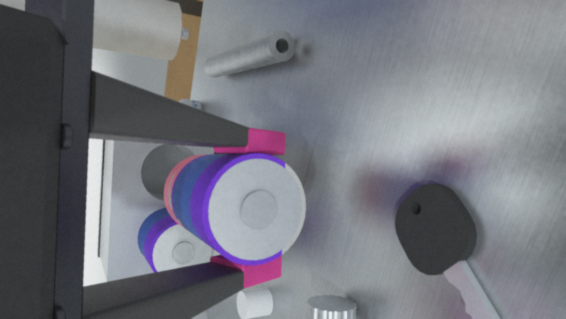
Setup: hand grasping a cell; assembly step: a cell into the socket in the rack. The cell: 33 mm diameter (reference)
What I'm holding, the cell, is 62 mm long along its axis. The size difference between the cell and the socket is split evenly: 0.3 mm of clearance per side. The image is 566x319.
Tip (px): (202, 192)
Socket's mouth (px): (171, 172)
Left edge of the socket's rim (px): (141, 174)
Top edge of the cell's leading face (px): (201, 154)
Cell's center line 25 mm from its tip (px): (220, 198)
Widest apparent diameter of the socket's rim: 60 px
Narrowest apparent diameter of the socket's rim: 57 px
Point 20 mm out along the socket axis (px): (180, 176)

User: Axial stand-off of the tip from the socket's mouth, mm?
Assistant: Hard to tell from nearly end-on: roughly 46 to 71 mm. A side view would settle it.
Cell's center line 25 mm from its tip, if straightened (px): (223, 202)
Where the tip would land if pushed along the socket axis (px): (168, 175)

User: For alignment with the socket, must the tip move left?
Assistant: No

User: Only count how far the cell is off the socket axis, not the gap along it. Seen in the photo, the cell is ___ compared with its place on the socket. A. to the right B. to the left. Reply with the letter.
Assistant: B

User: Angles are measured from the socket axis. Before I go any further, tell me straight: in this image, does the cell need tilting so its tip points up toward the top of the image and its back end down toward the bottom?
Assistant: Yes

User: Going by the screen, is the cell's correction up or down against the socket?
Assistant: The correction is up on the screen.

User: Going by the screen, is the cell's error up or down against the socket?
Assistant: The error is down on the screen.

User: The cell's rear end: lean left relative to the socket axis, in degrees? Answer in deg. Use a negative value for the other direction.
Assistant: 2.2

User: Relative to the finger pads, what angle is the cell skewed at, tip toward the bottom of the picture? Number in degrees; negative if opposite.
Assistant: -0.6
